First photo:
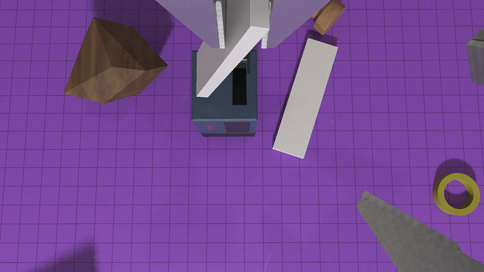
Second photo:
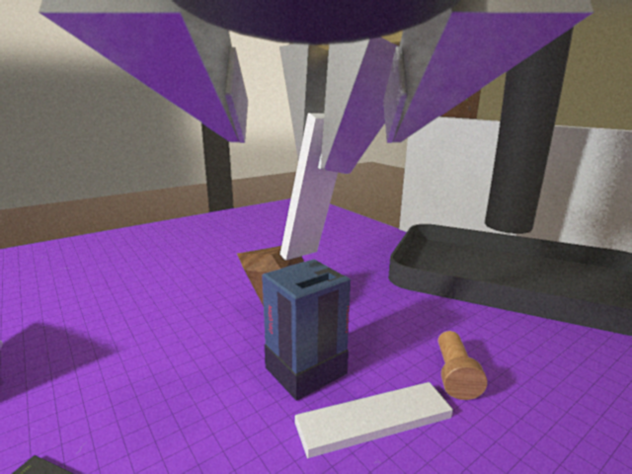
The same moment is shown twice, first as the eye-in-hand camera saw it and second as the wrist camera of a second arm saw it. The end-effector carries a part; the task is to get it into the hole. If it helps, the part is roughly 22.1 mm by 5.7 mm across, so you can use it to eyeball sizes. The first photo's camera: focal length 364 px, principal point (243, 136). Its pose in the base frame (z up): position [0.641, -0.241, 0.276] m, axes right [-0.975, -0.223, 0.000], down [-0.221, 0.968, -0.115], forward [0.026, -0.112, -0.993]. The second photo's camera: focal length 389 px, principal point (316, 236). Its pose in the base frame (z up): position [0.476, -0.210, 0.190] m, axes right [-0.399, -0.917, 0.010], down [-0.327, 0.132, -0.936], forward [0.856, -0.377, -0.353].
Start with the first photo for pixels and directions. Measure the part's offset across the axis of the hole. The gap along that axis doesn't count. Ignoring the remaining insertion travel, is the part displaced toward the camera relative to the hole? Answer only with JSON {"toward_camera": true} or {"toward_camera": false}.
{"toward_camera": false}
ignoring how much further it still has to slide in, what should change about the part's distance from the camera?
make it closer
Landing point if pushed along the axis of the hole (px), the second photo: (299, 268)
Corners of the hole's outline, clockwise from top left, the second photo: (295, 283), (328, 272), (336, 276), (302, 288)
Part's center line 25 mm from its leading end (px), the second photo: (307, 217)
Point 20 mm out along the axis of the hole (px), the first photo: (239, 70)
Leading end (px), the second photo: (299, 253)
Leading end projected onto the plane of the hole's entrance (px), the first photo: (204, 80)
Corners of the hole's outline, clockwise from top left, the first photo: (232, 60), (246, 60), (246, 104), (232, 104)
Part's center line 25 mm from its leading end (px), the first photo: (213, 58)
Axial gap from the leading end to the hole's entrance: 0.96 cm
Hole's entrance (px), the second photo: (316, 280)
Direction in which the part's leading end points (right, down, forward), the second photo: [-0.21, 0.81, 0.55]
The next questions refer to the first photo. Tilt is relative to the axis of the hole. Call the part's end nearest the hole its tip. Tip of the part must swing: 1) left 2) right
2
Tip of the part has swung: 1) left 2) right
1
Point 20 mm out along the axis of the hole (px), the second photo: (316, 246)
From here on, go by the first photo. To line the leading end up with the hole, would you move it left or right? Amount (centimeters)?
1.77 cm right
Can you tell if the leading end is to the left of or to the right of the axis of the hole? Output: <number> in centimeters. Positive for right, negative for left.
-1.77
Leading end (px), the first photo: (202, 75)
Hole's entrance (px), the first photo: (239, 82)
